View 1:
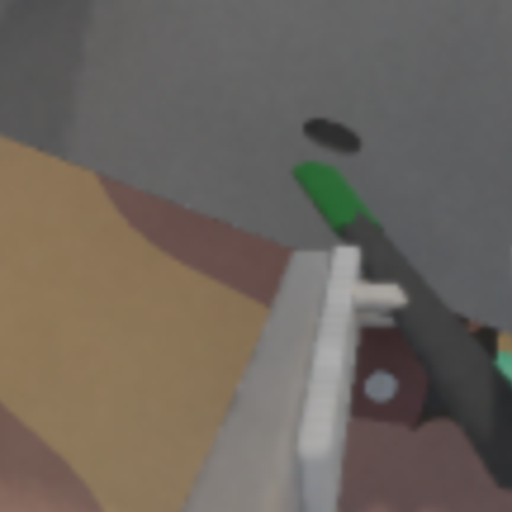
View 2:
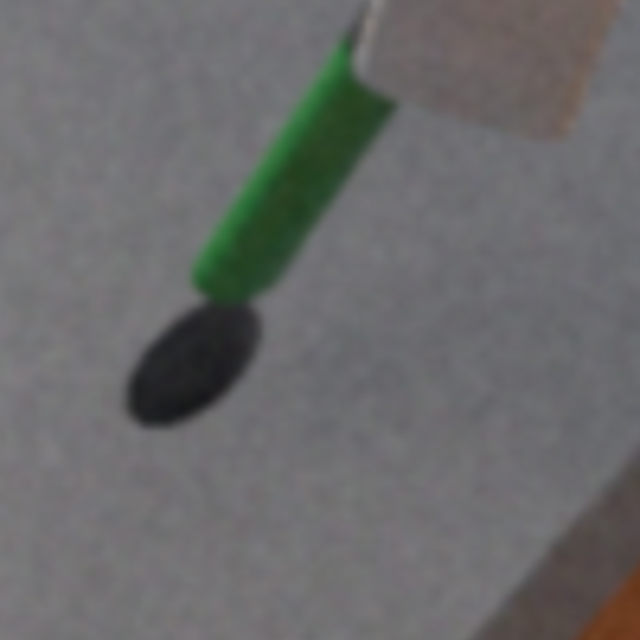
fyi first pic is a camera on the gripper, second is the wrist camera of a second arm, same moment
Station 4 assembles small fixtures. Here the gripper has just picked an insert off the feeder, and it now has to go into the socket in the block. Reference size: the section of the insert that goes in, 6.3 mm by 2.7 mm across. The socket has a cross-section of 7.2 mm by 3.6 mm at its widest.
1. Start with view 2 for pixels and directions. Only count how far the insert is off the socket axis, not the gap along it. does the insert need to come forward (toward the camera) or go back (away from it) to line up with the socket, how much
back, 1 mm

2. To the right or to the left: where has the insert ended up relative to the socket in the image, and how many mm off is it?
To the right, 1 mm

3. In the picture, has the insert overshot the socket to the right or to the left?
It has overshot to the right.

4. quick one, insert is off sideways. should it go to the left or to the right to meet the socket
to the left

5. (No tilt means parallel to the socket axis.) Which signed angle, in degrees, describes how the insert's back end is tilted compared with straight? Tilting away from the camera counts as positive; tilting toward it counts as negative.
+28.7°

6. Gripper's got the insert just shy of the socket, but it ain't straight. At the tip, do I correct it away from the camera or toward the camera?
Away

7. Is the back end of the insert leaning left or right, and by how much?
Right, 17.7°

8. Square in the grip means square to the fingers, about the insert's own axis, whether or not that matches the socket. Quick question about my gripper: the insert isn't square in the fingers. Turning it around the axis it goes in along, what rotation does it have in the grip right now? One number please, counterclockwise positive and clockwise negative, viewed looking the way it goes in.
-29.1°

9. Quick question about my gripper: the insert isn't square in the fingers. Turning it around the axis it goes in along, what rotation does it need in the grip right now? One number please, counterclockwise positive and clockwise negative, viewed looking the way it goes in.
29.1°
